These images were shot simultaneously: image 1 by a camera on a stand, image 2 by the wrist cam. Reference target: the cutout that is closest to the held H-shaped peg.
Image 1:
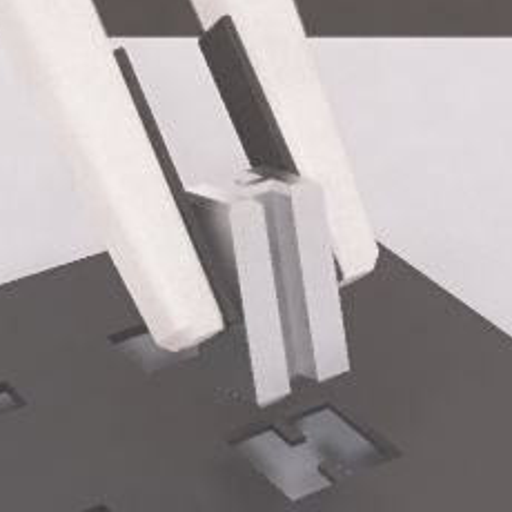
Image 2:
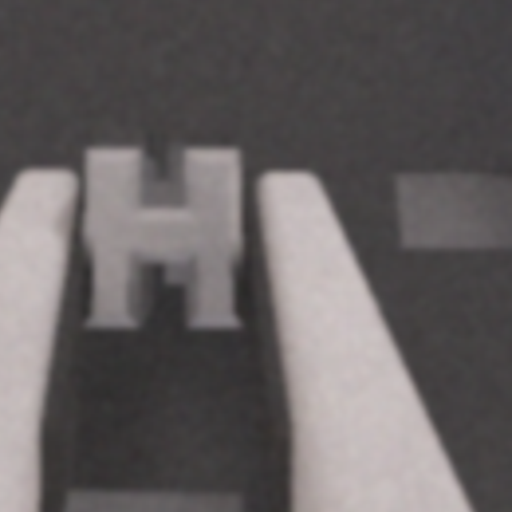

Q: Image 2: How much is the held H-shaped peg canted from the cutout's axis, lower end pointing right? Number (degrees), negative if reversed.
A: 1

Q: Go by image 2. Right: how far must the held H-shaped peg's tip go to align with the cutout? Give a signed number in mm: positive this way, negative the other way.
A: -2.3

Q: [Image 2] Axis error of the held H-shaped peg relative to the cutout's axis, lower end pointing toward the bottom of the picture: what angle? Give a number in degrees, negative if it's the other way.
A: -14

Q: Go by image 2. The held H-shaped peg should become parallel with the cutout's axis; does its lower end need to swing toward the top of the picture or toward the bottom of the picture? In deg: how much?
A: Down, 14°

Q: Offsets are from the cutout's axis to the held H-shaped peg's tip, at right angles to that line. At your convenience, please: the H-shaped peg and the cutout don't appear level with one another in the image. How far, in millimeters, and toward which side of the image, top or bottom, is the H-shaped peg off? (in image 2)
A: Toward the bottom, 4.9 mm

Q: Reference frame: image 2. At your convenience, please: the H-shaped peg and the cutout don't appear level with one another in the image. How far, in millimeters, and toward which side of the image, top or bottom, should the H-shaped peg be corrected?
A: Toward the top, 4.9 mm

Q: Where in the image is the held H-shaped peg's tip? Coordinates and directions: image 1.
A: (276, 381)

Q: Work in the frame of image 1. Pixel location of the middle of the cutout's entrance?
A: (311, 444)

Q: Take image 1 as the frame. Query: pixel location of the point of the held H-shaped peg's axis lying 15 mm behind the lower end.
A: (260, 275)

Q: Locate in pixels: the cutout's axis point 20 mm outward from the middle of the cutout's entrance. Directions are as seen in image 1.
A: (311, 315)

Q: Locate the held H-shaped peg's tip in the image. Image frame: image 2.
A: (173, 231)

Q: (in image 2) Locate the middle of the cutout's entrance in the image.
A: (156, 205)

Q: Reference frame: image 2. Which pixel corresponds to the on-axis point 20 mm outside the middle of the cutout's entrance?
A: (148, 152)

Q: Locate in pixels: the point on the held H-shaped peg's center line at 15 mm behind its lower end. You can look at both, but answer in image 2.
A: (168, 233)

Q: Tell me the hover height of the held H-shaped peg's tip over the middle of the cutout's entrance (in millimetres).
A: 8.2 mm

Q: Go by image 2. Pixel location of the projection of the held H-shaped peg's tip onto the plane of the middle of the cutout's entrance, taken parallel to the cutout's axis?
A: (175, 249)

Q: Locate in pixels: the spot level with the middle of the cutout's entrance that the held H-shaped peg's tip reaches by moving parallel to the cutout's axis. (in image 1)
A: (277, 433)

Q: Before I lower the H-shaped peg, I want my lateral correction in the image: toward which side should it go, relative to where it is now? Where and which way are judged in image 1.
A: The right.
